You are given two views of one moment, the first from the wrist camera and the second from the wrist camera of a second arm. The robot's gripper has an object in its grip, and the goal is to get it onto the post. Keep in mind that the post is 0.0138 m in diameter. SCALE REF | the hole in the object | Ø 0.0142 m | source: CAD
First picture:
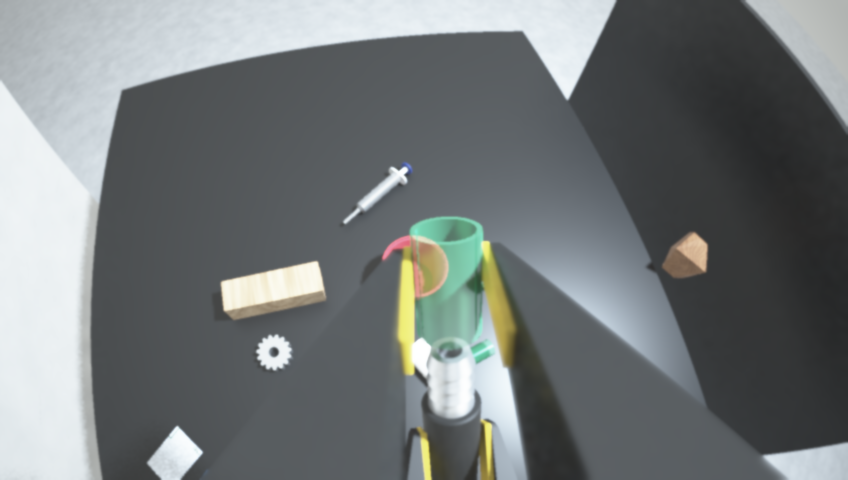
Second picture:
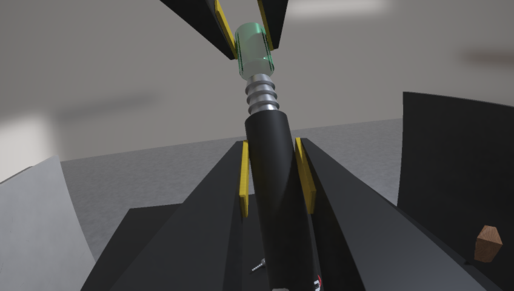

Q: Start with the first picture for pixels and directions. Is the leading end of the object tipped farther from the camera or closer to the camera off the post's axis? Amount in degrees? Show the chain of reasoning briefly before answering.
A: If it were straight, the object would be seen about 51° from end-on
It's seen about 54° from end-on
Its rear end leans 54 - 51 = 3° farther from the camera, so its leading end points closer to the camera
So: closer, 3 deg
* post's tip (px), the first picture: (450, 349)
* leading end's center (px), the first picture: (449, 330)
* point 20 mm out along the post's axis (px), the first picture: (448, 288)
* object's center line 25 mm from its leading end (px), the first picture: (446, 243)
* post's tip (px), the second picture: (258, 81)
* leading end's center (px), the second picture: (256, 71)
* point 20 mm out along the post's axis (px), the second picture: (252, 50)
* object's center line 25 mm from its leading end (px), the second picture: (251, 38)
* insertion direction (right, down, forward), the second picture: [0.14, 0.92, -0.37]
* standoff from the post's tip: 6.5 mm
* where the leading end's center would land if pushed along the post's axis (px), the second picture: (258, 81)
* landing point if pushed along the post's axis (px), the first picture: (450, 348)
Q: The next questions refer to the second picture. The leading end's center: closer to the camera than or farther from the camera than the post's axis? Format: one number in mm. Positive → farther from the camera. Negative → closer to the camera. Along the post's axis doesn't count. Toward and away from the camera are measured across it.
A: +0.5
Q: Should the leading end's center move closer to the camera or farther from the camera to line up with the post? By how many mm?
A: closer, 0.5 mm
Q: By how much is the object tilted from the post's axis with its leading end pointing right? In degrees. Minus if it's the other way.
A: 0
